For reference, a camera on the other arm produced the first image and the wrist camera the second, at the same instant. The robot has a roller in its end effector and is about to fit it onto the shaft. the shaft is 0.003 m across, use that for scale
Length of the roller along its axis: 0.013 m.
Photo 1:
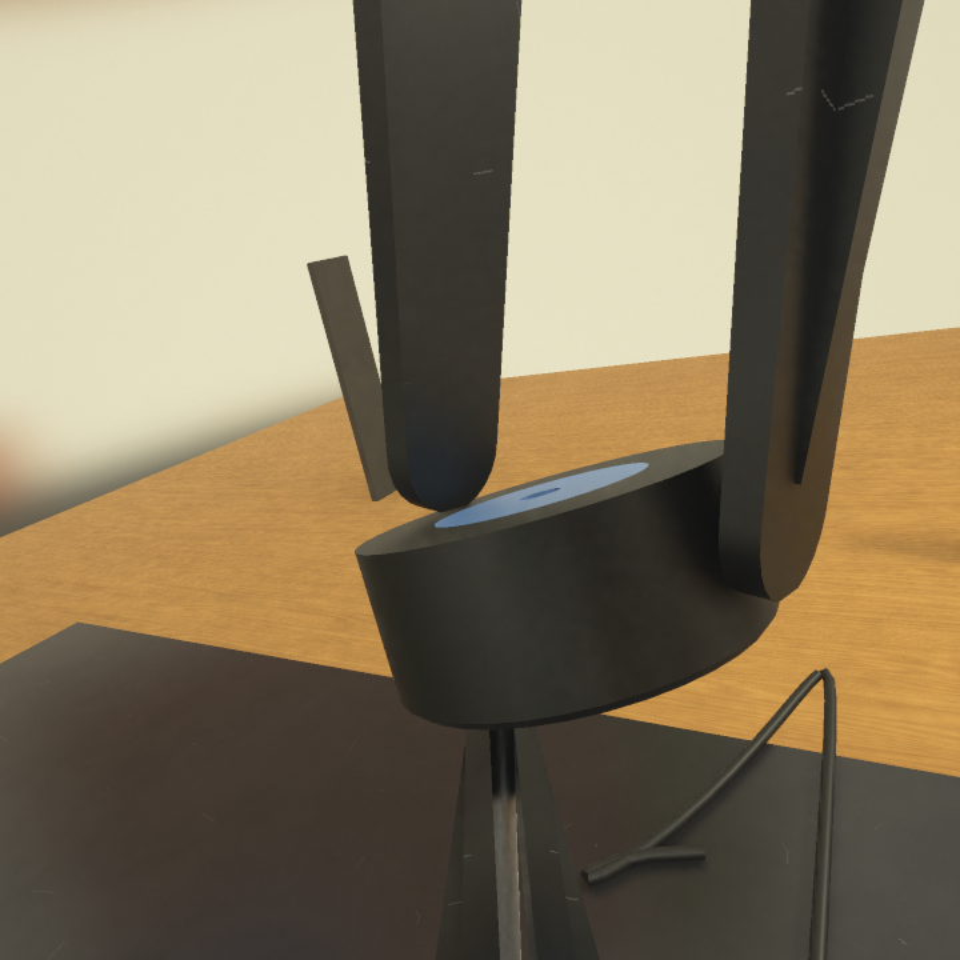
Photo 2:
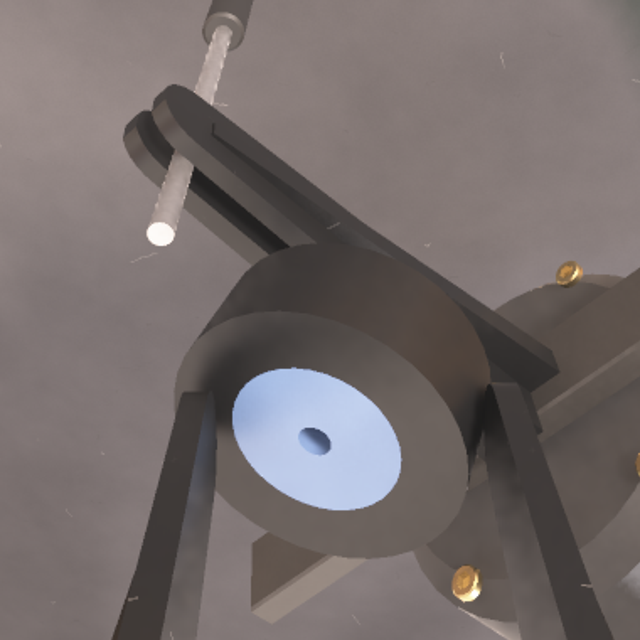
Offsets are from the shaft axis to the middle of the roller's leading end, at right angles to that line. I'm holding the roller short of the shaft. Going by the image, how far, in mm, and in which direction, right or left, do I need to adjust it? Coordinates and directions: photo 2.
23 mm, left
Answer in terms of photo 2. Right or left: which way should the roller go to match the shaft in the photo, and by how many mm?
Left, 23 mm
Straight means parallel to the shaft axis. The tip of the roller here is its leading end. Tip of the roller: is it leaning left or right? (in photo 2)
Right.
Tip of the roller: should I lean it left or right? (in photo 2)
Left.
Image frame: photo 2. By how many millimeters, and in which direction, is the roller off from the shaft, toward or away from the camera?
10 mm away from the camera
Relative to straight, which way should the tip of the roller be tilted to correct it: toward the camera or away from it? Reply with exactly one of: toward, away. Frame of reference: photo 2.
away
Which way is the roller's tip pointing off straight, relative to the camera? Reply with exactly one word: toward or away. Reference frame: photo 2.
toward
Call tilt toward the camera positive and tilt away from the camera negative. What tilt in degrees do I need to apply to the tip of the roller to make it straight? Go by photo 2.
-4°
